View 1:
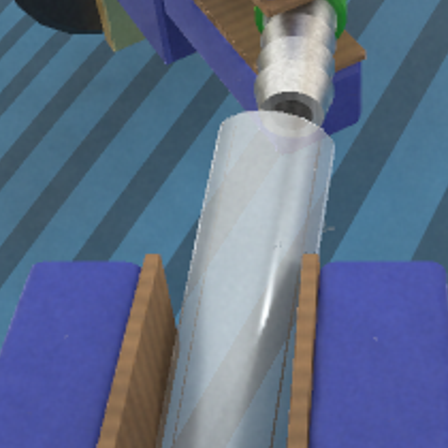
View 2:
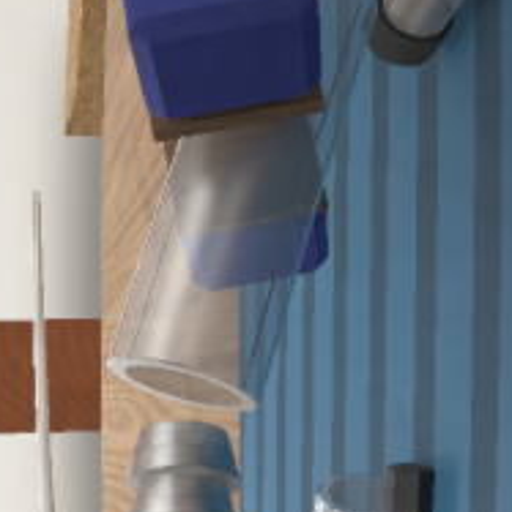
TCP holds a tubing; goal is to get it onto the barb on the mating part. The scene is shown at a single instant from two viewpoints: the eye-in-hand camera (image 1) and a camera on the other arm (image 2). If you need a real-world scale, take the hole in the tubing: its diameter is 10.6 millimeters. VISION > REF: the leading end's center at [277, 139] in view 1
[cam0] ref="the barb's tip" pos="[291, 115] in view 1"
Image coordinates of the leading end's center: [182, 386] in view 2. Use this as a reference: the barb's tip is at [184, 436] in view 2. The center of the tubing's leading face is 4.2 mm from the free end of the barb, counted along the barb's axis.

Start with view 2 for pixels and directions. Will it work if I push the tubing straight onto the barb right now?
Not yet. Tilt the tubing's rear end 14° to the left and 10° away from the viewer, pivoting on its leading end. Shift the tubing 1.5 mm away from the viewer. Then guide it straight on.
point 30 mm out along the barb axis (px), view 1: [275, 320]
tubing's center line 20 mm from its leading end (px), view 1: [248, 296]
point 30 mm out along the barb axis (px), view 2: [195, 153]
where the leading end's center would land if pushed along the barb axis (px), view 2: [181, 430]
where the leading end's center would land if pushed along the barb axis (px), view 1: [279, 115]

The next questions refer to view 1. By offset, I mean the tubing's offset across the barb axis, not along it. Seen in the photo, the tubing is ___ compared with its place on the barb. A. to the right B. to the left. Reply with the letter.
B

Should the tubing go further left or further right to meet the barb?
right
